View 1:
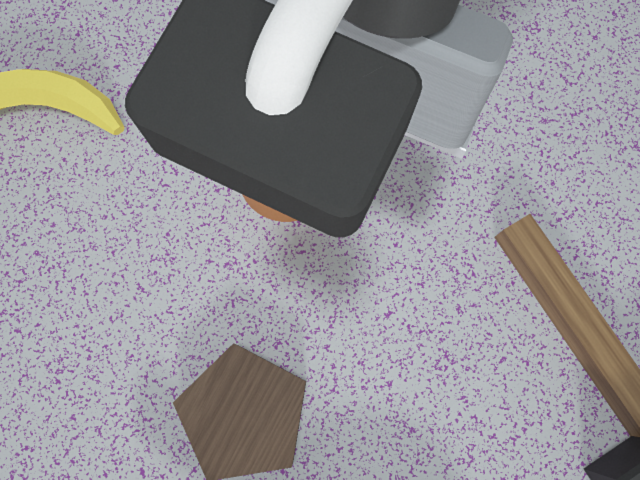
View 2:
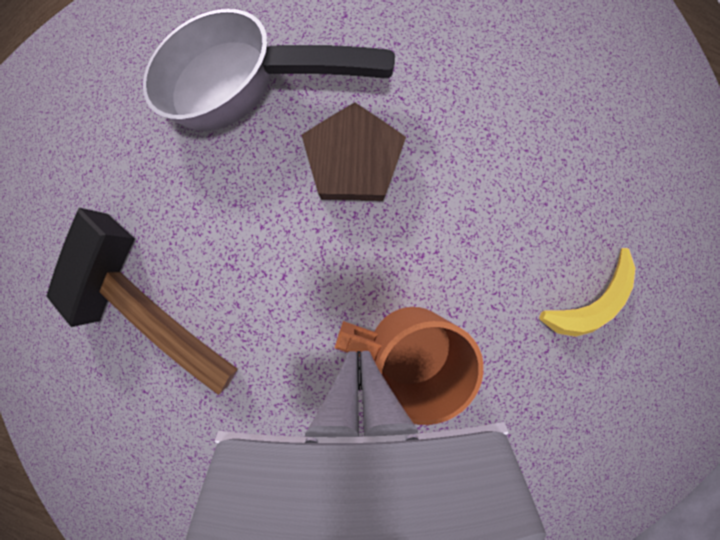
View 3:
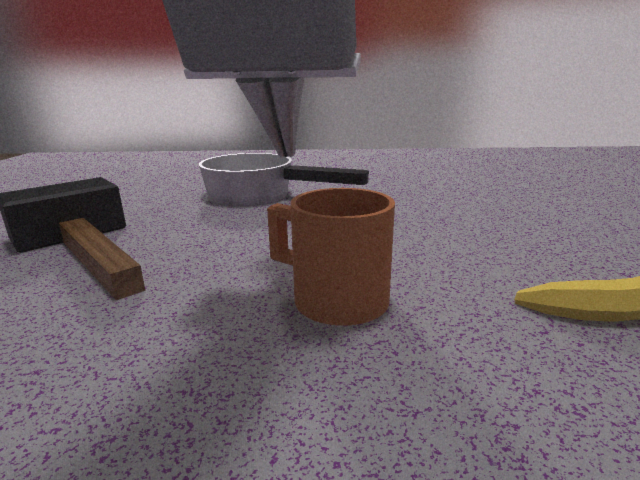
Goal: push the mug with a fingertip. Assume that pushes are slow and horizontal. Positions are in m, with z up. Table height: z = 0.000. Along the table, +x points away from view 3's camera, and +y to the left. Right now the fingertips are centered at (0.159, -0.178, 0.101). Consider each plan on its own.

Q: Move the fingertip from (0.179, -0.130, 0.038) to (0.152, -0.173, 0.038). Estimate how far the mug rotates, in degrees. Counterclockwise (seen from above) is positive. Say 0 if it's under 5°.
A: 0

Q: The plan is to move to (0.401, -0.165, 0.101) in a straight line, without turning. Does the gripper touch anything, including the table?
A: No

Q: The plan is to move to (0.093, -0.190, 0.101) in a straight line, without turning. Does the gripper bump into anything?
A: No

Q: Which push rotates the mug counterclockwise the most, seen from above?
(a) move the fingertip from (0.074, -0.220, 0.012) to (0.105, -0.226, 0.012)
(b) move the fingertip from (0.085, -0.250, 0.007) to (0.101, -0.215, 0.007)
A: (a)

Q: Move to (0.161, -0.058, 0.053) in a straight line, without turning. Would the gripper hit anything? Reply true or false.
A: false
